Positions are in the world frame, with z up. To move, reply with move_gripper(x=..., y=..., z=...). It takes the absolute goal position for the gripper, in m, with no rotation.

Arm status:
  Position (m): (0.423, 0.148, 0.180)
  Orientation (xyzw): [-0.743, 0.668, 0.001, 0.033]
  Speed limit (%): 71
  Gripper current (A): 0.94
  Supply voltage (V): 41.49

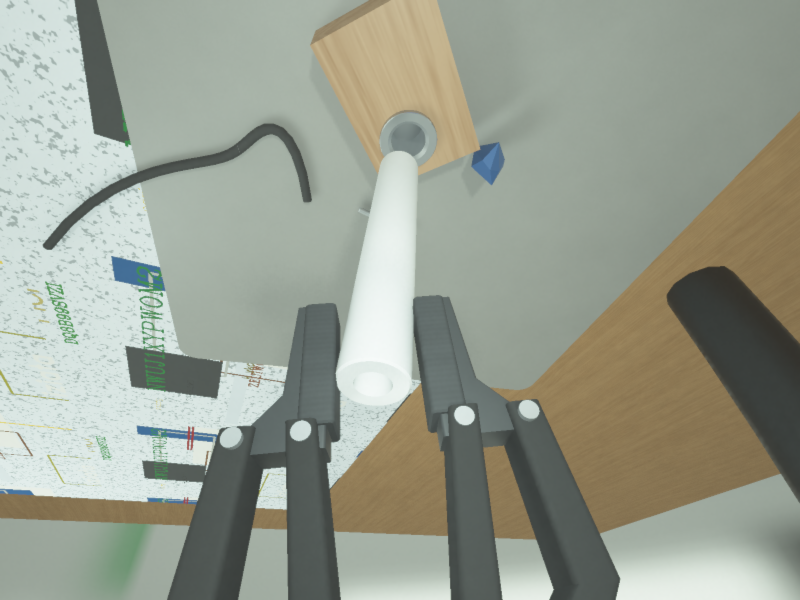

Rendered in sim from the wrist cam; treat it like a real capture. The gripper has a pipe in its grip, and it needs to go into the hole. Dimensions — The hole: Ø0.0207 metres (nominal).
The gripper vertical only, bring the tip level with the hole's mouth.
move_gripper(x=0.423, y=0.148, z=0.140)
